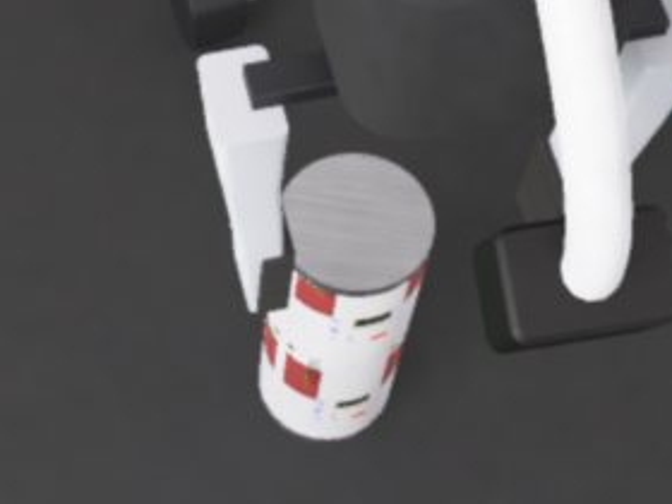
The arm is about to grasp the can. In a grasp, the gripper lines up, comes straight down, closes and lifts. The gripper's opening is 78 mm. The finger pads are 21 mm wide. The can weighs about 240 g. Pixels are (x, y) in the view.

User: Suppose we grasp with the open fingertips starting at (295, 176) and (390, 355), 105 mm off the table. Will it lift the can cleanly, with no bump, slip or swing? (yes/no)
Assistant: yes
